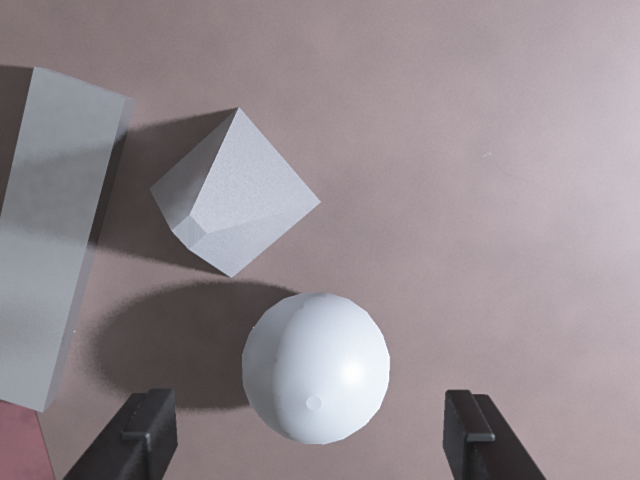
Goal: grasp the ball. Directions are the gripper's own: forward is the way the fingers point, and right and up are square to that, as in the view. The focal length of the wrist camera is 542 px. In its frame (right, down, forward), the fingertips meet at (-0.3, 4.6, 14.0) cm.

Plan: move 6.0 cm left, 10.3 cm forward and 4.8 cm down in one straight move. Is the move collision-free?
No.

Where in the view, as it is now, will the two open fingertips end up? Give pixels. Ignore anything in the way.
(115, 393) and (263, 393)
